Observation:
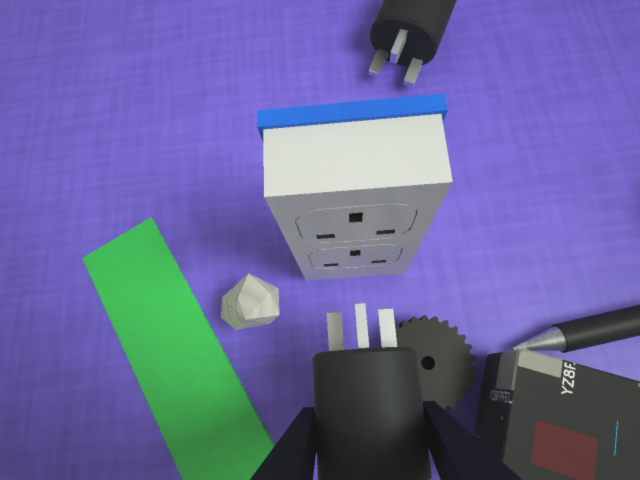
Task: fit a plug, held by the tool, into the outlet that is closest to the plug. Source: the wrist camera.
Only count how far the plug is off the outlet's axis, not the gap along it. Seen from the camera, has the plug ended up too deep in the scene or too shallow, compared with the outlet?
Too shallow
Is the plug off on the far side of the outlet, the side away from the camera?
No
